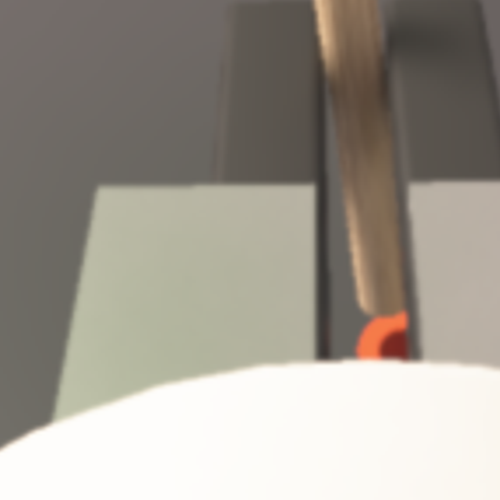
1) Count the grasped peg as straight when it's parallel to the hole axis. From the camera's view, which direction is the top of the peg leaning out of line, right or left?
Left

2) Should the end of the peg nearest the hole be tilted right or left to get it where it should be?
left

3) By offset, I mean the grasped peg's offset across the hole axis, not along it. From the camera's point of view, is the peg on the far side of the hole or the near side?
The far side

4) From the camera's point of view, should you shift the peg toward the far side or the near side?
The near side

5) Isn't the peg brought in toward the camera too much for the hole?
No

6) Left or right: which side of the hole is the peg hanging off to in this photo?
left

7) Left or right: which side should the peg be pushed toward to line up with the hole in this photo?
right
